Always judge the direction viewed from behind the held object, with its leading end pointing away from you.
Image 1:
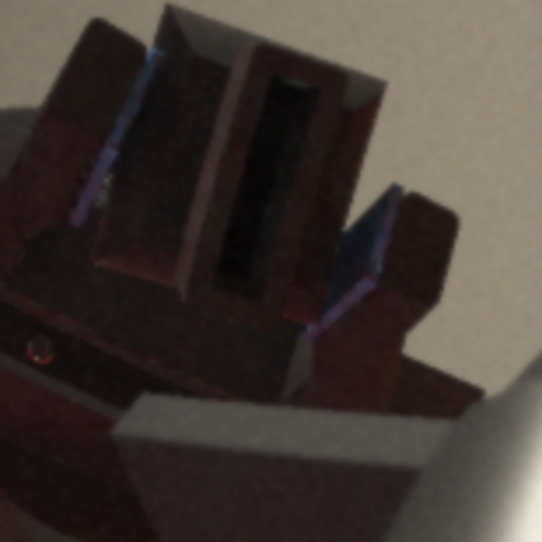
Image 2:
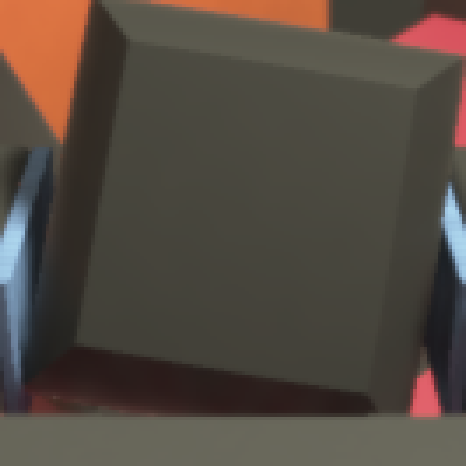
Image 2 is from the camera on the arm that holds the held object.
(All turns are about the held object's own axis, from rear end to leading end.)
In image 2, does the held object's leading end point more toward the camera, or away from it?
away
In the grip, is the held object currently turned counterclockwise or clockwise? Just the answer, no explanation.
clockwise
